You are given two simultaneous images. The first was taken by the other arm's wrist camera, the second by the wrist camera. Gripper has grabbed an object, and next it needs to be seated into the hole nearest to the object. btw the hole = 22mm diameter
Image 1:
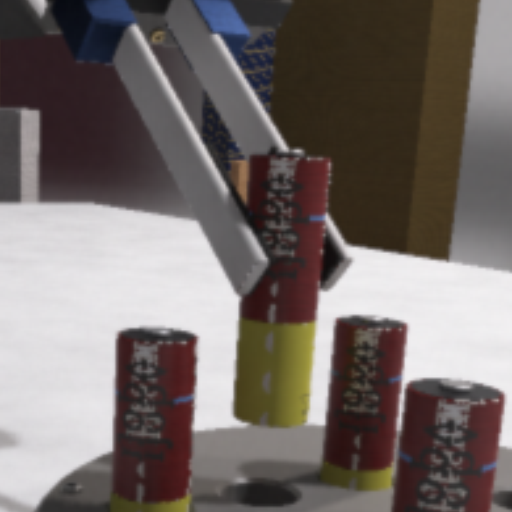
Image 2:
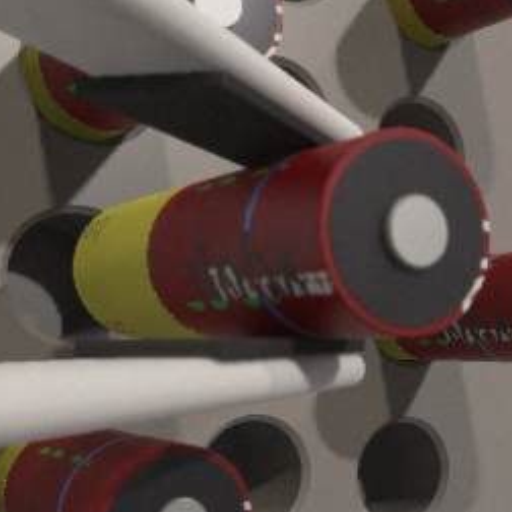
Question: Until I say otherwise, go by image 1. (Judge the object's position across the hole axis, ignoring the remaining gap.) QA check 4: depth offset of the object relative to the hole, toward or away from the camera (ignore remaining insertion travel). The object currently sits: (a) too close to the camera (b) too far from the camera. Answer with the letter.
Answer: a
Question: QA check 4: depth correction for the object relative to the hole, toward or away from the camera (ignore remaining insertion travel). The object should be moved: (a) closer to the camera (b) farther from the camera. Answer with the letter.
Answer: b
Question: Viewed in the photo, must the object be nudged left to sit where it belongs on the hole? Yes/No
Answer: Yes
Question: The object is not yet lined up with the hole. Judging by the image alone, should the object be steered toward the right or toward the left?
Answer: Toward the left
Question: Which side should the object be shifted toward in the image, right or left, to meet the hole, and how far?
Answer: Left, 2 mm
